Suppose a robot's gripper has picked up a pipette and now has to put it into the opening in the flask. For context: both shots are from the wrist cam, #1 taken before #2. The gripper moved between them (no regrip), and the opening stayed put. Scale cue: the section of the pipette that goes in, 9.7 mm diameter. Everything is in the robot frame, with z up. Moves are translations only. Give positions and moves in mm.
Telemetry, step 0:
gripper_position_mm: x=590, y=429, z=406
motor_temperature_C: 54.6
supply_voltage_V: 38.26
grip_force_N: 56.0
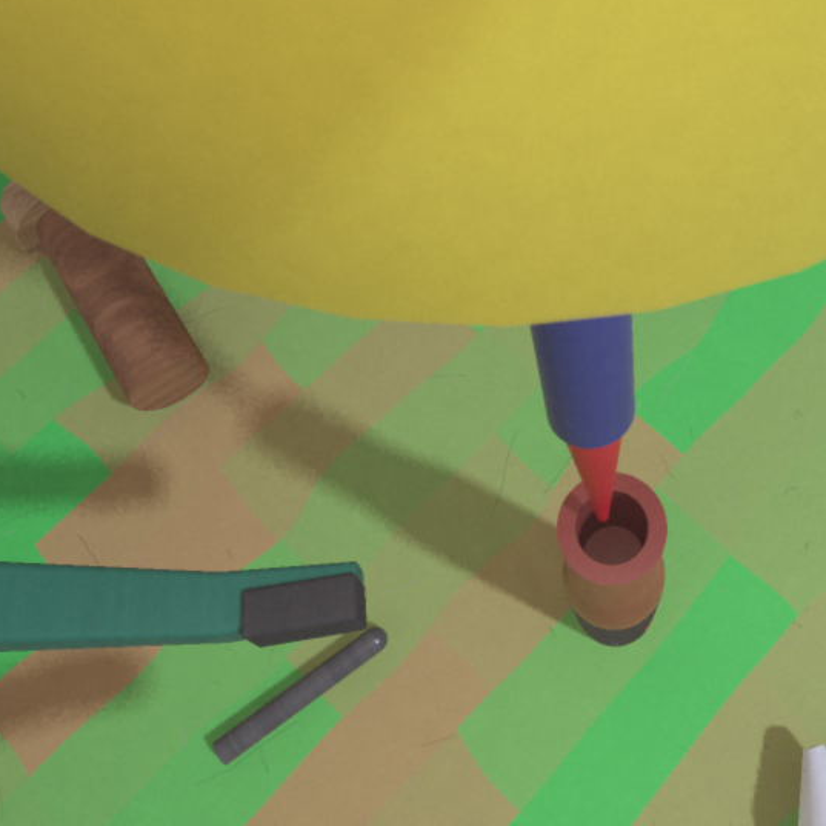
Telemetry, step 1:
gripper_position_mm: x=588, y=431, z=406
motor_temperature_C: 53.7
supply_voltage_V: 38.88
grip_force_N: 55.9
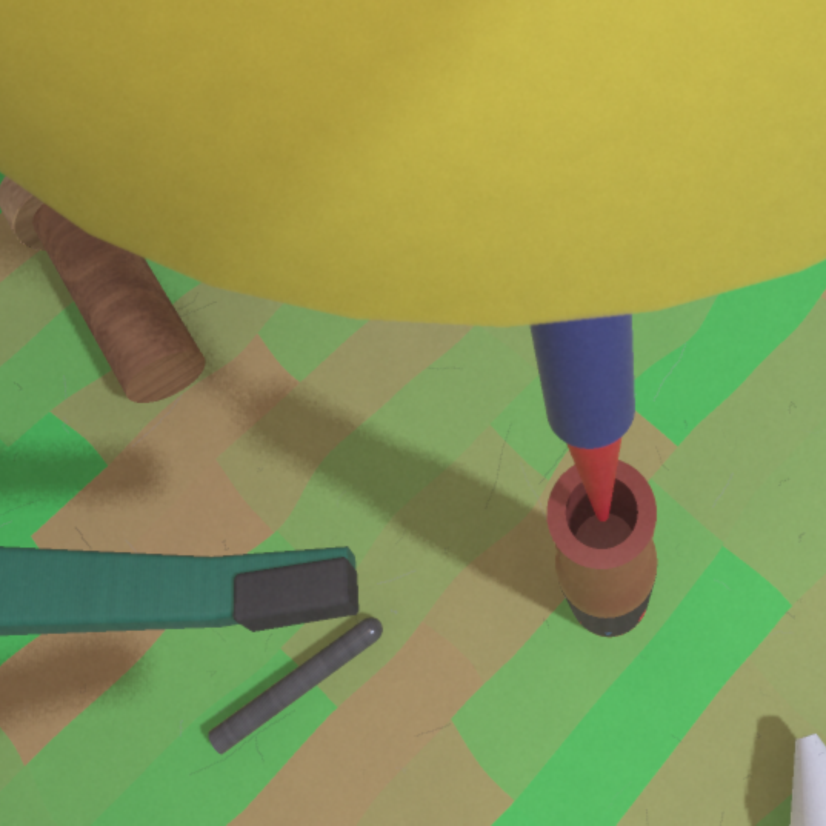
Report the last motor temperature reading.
53.7 C
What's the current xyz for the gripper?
x=588, y=431, z=406
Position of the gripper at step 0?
x=590, y=429, z=406
